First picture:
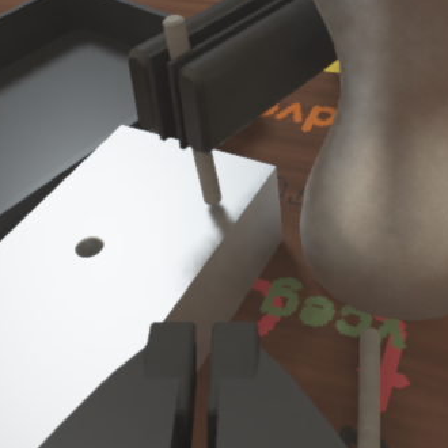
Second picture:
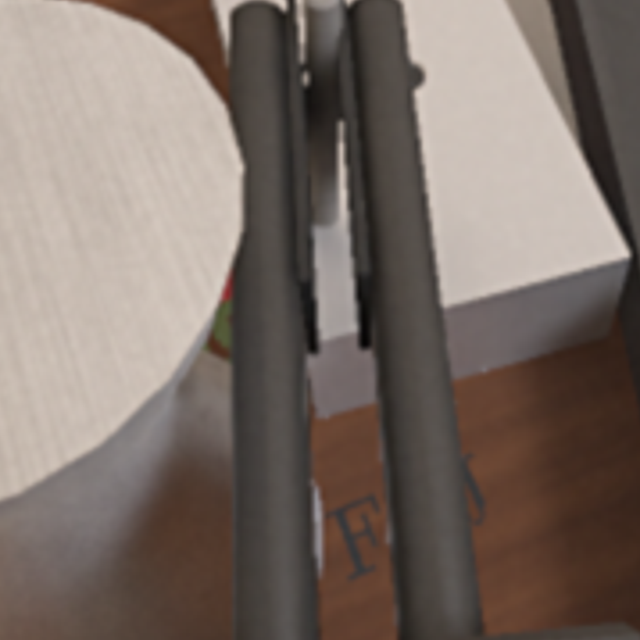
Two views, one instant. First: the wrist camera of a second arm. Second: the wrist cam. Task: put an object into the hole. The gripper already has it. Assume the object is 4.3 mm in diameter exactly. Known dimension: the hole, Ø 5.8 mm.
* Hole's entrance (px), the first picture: (89, 246)
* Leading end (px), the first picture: (213, 200)
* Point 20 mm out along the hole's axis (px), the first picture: (68, 177)
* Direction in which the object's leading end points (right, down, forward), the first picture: [0.15, 0.84, 0.53]
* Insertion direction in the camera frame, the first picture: [0.10, 0.82, 0.56]
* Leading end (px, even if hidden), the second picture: (324, 216)
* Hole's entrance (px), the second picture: (406, 75)
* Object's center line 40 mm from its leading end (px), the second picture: (321, 29)
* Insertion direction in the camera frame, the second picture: [0.04, 0.66, 0.75]
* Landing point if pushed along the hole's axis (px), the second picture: (325, 221)
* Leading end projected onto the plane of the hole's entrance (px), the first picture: (213, 204)

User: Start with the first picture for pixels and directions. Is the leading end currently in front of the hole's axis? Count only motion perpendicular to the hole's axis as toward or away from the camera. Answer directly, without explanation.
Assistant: No

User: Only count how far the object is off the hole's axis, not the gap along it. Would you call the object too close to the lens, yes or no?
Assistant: No

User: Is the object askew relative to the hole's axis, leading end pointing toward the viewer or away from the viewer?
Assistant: Toward

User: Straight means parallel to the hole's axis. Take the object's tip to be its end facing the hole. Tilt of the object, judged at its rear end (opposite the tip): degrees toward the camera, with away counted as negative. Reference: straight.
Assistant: -3°
